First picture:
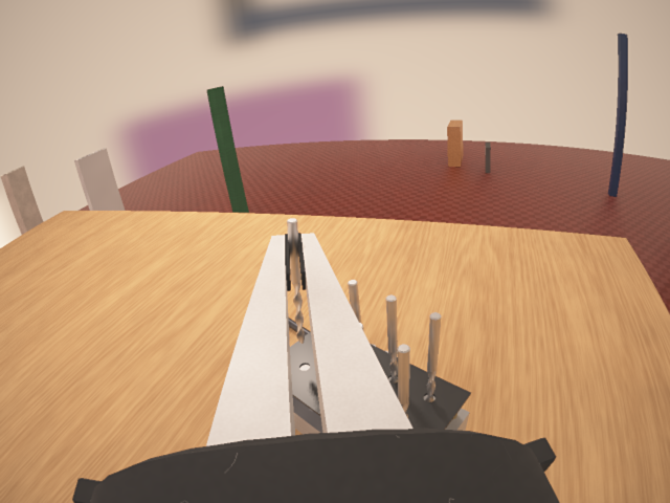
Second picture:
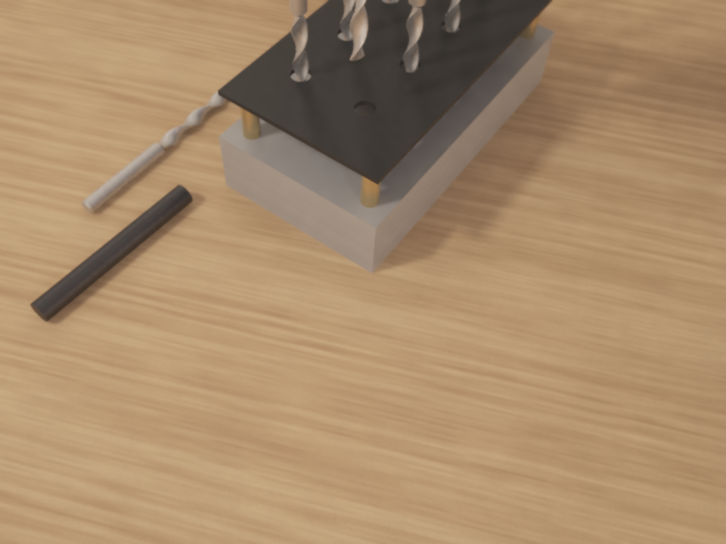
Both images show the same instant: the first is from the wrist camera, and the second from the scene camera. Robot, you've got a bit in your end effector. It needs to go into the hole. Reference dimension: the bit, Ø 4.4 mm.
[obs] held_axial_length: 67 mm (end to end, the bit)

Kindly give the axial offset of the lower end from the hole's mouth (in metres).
0.0165

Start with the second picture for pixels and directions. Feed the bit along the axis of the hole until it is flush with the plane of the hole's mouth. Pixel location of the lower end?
(355, 107)

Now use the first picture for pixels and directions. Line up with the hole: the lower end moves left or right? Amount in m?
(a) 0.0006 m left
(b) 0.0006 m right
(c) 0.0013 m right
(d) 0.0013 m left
d

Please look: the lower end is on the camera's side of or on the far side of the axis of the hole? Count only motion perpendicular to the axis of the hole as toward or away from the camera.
far side

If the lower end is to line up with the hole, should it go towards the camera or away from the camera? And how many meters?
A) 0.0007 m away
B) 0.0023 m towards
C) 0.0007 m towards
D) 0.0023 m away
B

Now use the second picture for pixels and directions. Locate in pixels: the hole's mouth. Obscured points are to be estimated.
(365, 108)

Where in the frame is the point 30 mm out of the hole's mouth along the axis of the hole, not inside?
(370, 12)

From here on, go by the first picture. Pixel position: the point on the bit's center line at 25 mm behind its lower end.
(297, 302)

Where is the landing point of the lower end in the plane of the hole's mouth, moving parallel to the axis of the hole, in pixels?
(306, 363)

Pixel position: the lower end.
(300, 340)

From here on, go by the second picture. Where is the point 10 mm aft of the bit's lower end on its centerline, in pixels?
(359, 20)

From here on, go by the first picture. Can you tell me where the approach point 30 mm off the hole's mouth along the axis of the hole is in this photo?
(294, 324)

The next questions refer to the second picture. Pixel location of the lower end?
(357, 57)

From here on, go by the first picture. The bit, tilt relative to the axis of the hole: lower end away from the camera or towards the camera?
away

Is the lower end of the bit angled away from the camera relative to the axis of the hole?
yes

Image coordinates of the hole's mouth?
(304, 366)

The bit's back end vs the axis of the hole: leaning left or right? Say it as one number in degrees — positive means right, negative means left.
6

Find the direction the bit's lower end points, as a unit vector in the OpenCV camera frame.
[0.00, 0.86, 0.50]
